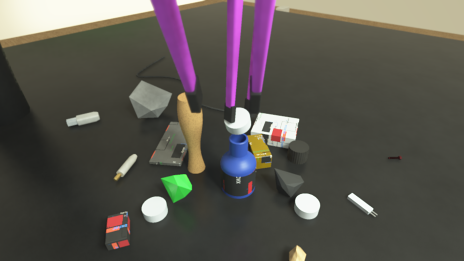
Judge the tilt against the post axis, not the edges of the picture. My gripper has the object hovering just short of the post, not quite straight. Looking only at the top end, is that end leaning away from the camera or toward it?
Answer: Toward the camera.
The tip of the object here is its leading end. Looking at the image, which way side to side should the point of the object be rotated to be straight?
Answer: Left
